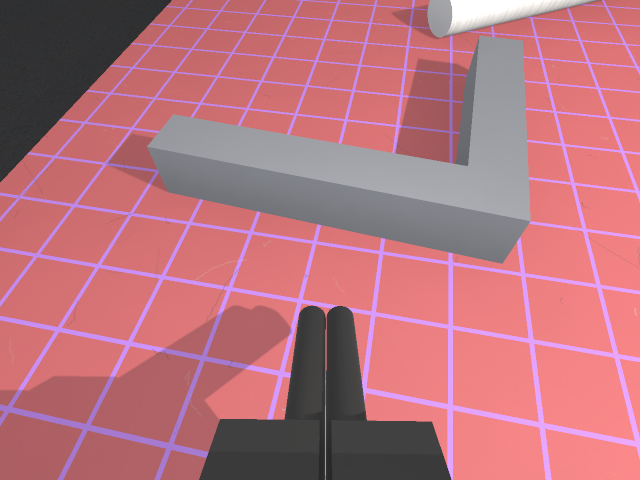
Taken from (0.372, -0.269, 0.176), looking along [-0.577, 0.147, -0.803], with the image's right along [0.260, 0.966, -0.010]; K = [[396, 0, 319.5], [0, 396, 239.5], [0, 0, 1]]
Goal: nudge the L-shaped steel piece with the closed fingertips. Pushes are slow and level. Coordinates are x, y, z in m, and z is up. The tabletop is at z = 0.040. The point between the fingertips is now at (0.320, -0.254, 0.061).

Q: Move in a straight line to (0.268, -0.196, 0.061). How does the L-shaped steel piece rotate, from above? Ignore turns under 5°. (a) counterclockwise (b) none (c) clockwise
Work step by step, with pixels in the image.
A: The push goes from (326, 319) to (426, 173).
In the image, it goes mostly up.
The center of mass is at (401, 155). Projected to the push's height, it's at (404, 142).
The push's line passes right of the center of mass.
Pushing up, right of the center of mass, turns it counterclockwise.
Answer: a
